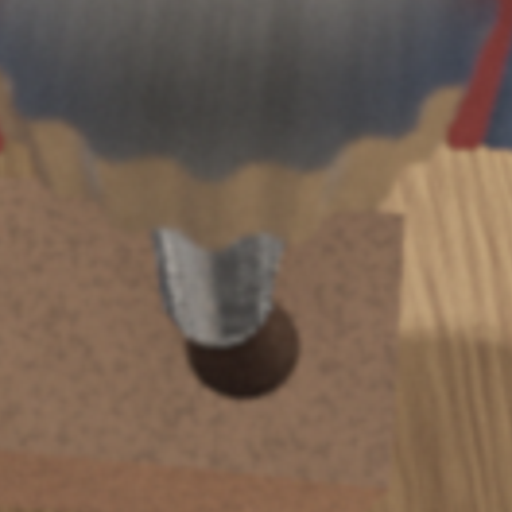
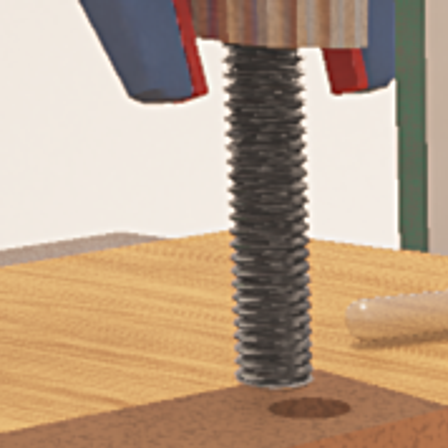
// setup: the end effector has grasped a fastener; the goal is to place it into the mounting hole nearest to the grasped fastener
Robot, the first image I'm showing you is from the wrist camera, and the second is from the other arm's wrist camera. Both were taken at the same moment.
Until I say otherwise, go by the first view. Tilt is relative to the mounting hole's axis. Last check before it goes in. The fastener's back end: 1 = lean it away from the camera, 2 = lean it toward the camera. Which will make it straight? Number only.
1
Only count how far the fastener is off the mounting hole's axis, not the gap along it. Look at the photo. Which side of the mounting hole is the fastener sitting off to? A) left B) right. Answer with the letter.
A
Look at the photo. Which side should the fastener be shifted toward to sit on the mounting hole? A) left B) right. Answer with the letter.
B
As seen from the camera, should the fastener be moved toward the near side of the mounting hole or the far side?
near
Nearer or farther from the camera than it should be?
farther
